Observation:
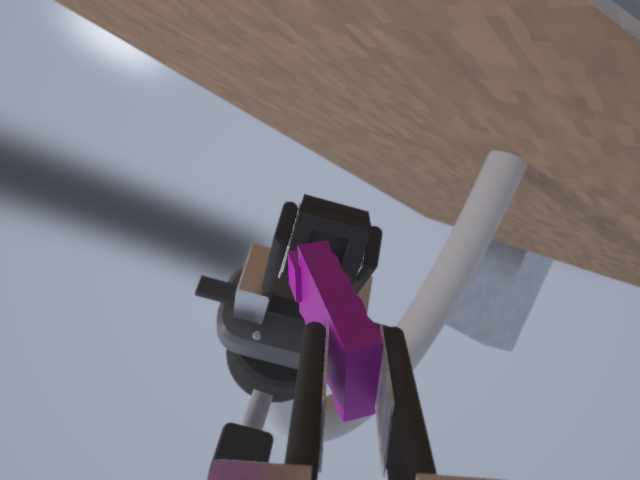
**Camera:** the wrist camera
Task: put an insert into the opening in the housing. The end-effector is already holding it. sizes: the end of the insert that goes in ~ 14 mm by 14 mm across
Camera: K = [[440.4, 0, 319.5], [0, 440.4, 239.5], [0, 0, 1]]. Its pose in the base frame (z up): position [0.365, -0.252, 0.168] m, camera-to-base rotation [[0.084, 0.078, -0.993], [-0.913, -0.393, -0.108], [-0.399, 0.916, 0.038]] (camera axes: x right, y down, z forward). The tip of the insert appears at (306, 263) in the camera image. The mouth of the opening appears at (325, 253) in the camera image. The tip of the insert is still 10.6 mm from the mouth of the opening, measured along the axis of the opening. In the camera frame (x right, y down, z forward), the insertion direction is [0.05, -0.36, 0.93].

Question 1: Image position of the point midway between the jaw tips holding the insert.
(351, 354)
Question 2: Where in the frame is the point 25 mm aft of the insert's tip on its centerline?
(326, 307)
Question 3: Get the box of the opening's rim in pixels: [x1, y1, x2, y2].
[300, 229, 351, 276]
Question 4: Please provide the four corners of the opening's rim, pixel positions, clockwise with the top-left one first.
(310, 229), (351, 240), (340, 276), (300, 266)
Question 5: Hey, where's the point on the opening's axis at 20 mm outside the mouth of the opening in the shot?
(323, 276)
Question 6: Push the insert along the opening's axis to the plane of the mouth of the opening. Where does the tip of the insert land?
(308, 252)
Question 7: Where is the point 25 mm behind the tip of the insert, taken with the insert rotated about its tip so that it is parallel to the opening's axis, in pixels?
(300, 297)
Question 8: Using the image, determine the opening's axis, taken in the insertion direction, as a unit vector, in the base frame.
[-0.95, 0.00, -0.32]
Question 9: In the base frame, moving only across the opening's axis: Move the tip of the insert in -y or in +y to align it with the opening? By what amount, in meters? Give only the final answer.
0.0061 m -y
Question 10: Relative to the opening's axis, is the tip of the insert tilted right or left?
Left
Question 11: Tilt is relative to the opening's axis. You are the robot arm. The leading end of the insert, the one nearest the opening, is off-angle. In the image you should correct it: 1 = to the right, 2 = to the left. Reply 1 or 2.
1
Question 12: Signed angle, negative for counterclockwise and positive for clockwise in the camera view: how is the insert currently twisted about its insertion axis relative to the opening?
-16°
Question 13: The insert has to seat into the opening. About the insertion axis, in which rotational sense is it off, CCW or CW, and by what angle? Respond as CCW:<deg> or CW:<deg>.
CCW:16
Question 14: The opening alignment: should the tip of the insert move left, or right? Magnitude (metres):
0.0065 m right
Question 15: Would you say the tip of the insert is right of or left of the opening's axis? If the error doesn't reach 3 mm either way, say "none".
Left
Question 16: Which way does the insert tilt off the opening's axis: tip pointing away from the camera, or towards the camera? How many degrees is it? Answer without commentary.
8° towards
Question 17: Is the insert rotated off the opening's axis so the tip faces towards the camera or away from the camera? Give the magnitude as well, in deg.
8° towards
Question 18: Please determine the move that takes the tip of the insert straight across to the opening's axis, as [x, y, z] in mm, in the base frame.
[0.7, -6.1, -2.3]
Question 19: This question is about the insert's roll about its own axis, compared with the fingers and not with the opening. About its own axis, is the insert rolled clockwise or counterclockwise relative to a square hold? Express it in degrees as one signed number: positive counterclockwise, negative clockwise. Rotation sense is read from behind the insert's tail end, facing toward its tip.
2
